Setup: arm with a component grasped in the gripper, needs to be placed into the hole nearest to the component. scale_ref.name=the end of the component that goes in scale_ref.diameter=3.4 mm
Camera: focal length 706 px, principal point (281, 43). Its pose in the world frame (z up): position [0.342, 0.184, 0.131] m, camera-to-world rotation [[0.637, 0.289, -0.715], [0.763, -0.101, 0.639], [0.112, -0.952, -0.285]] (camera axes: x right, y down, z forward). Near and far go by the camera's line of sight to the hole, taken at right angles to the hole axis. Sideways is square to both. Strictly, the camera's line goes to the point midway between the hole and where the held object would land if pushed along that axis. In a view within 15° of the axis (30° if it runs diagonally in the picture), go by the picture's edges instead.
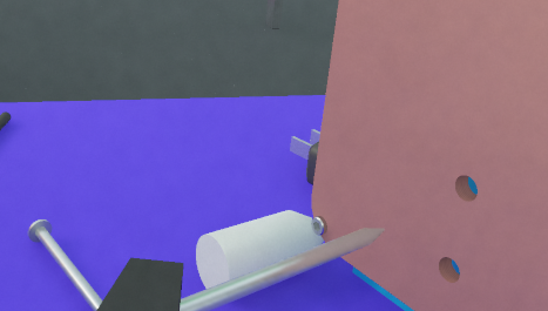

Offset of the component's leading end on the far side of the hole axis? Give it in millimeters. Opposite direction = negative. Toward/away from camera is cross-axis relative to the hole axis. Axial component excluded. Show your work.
Tip at (383, 229), hole at (466, 188)
Gap along the axis ≈ 26.8 mm
Pushed straight in, it lands at (464, 197)
Its miss has a component of 5.6 px to the far side
Scale that way ≈ 3.51 px/mm
Offset = 5.6 / 3.51 = 1.6 mm
Final answer: +1.6
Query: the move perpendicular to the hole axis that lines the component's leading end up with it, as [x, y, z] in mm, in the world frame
[0.1, 0.0, 2.3]
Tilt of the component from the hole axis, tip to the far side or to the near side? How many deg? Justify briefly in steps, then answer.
Tip at (383, 229)
30 mm back along its center line: (266, 276)
If it were straight, that would be at (266, 276)
The difference has a component of 0.0 px to the near side
At about 3.28 px/mm, that's 0.0 / 3.28 = 0.0 mm
Its tail end leans asin(0.0 / 30) = 0° that way
Final answer: 0°
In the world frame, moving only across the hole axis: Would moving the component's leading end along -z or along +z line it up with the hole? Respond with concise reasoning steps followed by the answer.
Move toward the bottom of the picture ≈ -1.6 mm, along [0.68, 0.00, -0.73]
Move to the far side ≈ -1.6 mm, along [-0.73, 0.00, -0.68]
z: -1.6 × -0.73 + -1.6 × -0.68 = 2.3 mm
Final answer: +z
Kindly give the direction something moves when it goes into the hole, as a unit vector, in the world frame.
[0.00, 1.00, 0.00]
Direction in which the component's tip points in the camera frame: [0.76, -0.10, 0.64]
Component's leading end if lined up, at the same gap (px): (385, 219)
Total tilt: 0°
